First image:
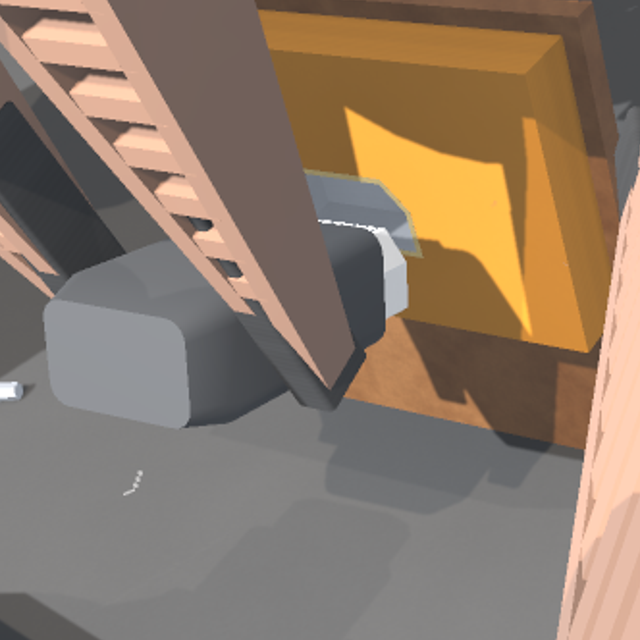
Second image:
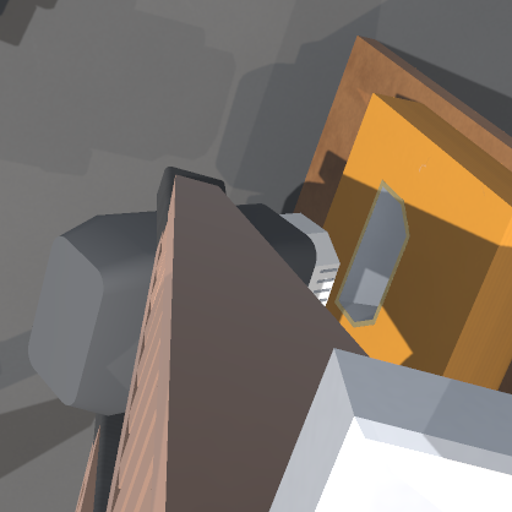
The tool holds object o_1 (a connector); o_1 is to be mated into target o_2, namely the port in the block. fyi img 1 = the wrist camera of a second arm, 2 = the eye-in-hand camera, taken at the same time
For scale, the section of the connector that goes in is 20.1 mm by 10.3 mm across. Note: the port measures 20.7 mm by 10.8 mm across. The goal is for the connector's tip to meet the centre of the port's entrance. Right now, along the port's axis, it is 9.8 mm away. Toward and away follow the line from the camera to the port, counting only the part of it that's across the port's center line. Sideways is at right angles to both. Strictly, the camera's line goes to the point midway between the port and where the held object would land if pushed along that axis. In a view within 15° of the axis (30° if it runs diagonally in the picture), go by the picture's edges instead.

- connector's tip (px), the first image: (343, 259)
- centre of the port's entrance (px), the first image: (345, 210)
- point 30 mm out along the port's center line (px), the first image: (213, 344)
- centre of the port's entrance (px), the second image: (374, 261)
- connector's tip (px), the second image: (304, 286)
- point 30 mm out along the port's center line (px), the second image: (196, 232)
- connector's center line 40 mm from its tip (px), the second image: (87, 317)
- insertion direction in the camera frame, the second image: [0.93, 0.17, 0.34]
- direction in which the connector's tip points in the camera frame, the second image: [0.79, -0.02, 0.62]
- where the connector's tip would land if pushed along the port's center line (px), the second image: (360, 294)
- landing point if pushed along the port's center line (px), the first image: (382, 217)
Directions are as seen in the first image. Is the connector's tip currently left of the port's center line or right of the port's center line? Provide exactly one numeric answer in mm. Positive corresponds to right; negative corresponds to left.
4
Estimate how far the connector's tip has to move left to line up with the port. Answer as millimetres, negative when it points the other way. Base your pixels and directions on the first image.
4
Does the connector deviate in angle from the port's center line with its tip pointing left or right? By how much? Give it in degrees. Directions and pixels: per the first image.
right, 14 deg
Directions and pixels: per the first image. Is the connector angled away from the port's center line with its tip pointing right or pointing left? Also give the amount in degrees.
right, 14 deg
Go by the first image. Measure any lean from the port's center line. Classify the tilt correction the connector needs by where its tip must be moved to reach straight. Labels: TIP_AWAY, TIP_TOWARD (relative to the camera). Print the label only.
TIP_TOWARD
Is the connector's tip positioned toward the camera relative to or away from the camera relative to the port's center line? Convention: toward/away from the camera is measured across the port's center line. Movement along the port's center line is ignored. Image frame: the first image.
toward
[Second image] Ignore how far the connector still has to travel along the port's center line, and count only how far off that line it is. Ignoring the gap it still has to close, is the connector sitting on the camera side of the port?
No
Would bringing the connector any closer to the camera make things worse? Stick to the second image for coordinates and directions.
No
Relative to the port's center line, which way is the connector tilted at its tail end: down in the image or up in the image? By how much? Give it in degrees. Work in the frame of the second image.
down, 11 deg
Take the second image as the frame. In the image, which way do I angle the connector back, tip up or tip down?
Tip down
